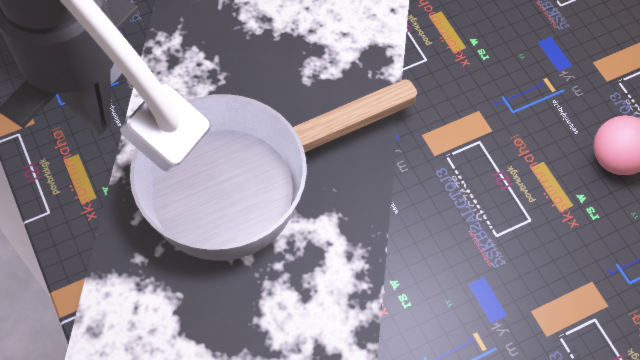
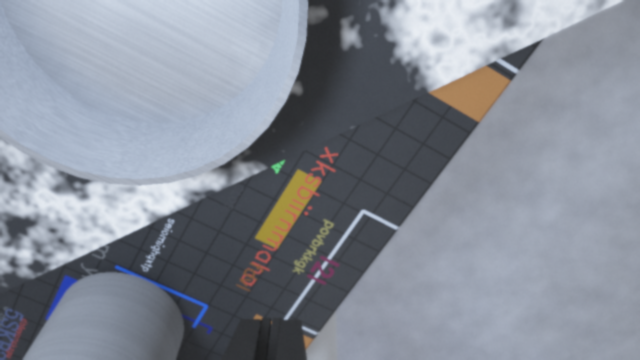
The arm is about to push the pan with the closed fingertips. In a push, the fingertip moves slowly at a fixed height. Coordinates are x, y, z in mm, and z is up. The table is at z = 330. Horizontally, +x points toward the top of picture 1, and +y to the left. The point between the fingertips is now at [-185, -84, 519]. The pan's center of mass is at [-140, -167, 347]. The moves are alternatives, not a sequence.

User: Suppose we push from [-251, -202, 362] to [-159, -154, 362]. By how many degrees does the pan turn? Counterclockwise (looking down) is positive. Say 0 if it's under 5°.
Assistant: -16

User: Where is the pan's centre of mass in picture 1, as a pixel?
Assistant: [229, 180]

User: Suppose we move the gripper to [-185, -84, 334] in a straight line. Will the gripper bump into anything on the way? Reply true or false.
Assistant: true

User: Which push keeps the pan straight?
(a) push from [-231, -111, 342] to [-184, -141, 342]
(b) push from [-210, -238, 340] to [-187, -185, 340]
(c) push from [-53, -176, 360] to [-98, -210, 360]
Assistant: (a)

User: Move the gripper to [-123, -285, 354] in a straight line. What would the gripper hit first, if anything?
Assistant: Nothing
